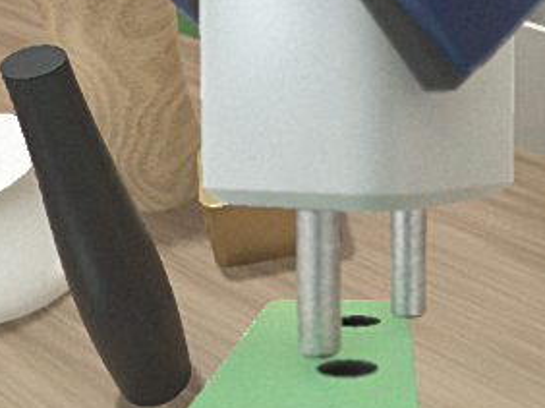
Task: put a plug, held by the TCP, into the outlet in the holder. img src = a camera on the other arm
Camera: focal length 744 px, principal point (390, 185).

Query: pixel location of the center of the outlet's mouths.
(352, 341)
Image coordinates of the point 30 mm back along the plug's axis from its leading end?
(367, 60)
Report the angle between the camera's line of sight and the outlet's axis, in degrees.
75°
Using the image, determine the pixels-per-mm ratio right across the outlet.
9.1
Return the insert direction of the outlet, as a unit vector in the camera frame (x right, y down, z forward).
[0.00, 1.00, 0.06]
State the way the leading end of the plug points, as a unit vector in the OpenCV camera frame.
[0.00, 1.00, 0.06]
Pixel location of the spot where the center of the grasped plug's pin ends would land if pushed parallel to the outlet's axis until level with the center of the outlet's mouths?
(368, 339)
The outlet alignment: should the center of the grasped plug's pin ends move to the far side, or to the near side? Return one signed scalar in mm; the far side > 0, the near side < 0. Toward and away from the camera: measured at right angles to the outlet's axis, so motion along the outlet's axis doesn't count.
-1.0
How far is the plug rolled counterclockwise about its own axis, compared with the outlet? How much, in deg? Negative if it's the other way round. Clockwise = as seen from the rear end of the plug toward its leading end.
-29
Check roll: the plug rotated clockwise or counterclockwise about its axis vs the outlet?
clockwise
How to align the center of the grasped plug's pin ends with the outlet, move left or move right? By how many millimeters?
left, 1.8 mm
